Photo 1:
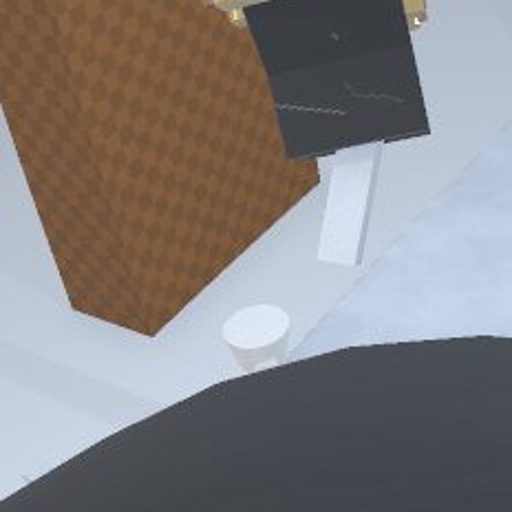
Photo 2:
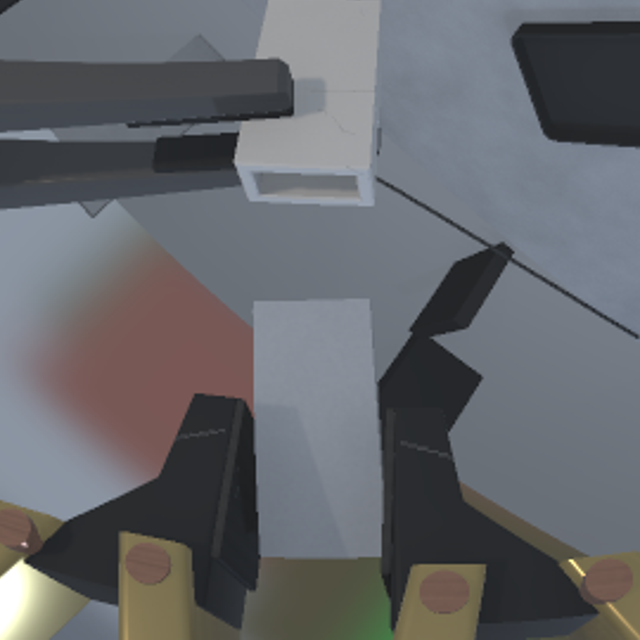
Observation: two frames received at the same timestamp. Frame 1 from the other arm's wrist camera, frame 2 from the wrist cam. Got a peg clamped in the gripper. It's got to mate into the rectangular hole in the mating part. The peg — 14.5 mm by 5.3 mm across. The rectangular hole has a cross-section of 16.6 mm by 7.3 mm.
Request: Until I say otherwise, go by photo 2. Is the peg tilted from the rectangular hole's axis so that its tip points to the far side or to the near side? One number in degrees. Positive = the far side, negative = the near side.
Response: -10
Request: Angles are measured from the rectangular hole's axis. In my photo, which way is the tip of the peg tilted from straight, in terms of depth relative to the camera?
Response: Toward the camera
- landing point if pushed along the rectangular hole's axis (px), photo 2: (328, 148)
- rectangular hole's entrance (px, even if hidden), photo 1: (418, 436)
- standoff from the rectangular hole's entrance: 24.7 mm
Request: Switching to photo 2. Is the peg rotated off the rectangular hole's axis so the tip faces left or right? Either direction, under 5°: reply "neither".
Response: left
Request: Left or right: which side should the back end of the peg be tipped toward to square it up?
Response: Left
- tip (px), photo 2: (313, 304)
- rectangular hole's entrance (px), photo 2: (305, 186)
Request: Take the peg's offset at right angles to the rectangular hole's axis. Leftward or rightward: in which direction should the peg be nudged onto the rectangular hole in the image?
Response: Leftward
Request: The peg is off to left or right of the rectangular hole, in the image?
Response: Right
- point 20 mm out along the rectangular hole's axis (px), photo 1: (418, 298)
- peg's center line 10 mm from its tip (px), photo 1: (352, 193)
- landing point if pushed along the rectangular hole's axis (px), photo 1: (342, 427)
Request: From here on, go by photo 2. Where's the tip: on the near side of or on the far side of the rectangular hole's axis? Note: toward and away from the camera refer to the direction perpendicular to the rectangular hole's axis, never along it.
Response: near side
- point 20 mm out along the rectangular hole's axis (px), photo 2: (292, 301)
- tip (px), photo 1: (340, 261)
